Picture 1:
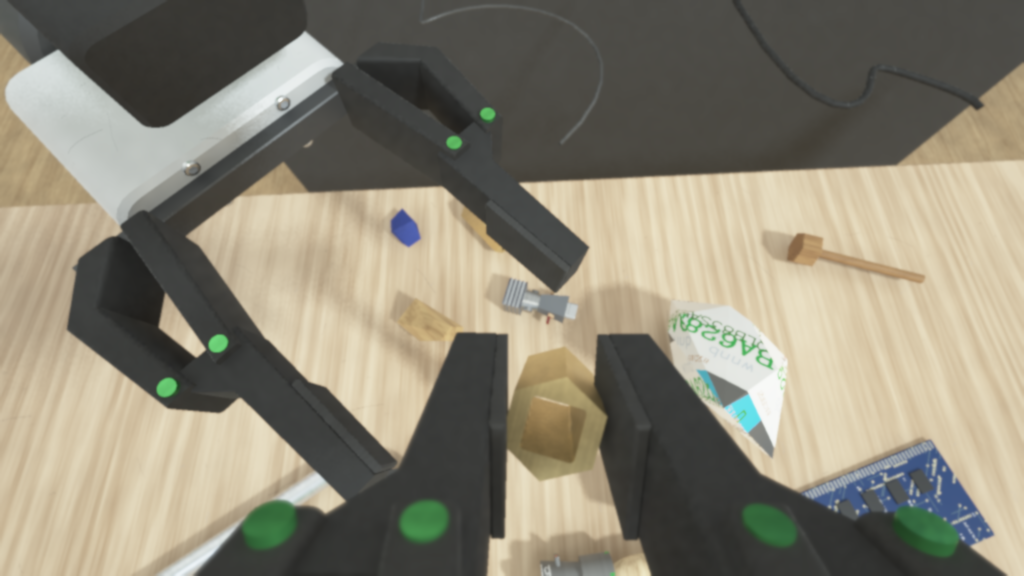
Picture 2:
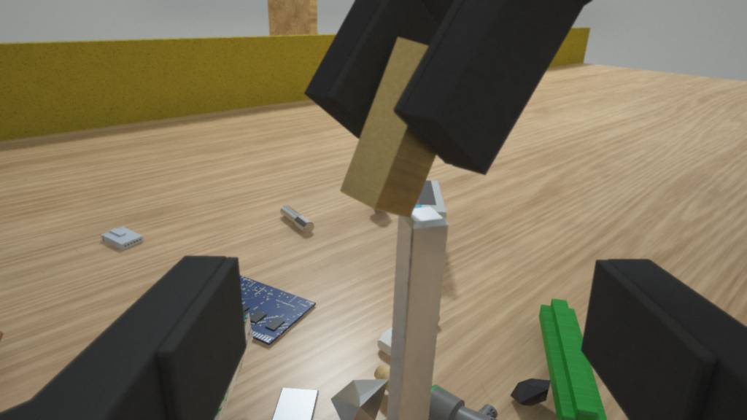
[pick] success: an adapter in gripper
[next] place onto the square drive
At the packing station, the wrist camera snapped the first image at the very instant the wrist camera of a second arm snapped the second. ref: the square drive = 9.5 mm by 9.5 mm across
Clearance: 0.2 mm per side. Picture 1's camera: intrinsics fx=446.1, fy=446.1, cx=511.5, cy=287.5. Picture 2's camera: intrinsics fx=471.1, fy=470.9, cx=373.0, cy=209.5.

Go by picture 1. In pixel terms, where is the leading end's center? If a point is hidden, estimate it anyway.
[555, 382]
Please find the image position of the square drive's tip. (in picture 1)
[532, 426]
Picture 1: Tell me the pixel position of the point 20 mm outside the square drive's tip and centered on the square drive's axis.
[532, 419]
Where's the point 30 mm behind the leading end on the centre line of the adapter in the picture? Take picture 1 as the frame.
[553, 421]
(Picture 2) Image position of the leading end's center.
[375, 201]
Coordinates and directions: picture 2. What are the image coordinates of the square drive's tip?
[423, 213]
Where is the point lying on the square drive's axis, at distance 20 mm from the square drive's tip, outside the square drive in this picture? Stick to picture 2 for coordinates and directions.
[430, 131]
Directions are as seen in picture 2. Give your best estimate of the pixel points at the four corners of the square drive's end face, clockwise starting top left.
[402, 208], [431, 205], [445, 218], [414, 222]
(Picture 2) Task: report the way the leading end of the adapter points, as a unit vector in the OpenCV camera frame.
[-0.36, 0.91, 0.18]
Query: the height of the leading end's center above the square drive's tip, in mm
4 mm
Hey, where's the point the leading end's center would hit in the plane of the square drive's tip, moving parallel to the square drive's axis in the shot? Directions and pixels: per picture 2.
[374, 216]
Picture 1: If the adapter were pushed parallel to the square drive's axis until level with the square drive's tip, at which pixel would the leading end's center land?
[554, 385]
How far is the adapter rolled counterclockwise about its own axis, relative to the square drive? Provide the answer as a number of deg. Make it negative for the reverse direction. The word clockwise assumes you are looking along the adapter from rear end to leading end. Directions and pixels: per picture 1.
8
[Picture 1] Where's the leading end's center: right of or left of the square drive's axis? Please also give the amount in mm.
Right, 6 mm
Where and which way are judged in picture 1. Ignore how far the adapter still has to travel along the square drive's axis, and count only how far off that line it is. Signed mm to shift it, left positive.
6 mm
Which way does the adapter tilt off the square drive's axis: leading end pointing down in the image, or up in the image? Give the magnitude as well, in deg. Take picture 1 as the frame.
Up, 23°
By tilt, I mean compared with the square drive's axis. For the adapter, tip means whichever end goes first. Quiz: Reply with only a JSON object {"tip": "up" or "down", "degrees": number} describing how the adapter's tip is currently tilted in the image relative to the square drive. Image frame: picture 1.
{"tip": "up", "degrees": 23}
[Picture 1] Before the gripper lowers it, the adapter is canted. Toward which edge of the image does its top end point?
Left
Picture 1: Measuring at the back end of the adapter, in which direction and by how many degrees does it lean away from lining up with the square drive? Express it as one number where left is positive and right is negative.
+4°
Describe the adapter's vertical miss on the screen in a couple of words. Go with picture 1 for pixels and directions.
Too far up
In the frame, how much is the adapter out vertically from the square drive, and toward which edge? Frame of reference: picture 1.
10 mm, toward the top edge
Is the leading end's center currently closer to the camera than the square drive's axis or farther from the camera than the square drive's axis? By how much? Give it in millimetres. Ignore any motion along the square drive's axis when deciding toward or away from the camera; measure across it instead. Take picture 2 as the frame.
Closer, 3 mm
